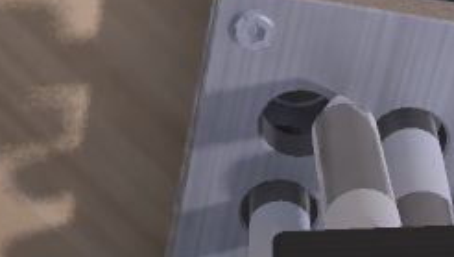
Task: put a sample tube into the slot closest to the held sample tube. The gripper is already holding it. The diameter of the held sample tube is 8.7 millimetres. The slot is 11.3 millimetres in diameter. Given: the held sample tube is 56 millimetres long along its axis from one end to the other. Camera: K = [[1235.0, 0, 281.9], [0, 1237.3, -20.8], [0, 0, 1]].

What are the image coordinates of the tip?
(338, 102)
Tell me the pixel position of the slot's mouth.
(300, 126)
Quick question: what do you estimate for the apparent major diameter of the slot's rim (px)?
80 px
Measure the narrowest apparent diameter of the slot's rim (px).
66 px
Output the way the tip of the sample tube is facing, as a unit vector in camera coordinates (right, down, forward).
[-0.05, -0.40, 0.91]
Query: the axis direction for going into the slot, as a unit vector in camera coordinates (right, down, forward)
[-0.01, -0.47, 0.88]
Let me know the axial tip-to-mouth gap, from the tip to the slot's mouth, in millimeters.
1 mm
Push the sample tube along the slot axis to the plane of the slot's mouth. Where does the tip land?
(338, 96)
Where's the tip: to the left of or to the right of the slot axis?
Right
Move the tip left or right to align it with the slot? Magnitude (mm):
Left, 6 mm
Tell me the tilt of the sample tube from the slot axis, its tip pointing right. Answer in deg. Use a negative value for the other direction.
-3
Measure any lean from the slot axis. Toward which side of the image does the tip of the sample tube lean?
Left
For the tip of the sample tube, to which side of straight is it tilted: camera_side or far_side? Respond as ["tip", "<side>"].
["tip", "far_side"]
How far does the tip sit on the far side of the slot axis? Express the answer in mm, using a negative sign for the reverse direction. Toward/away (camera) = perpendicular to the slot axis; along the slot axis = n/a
-4
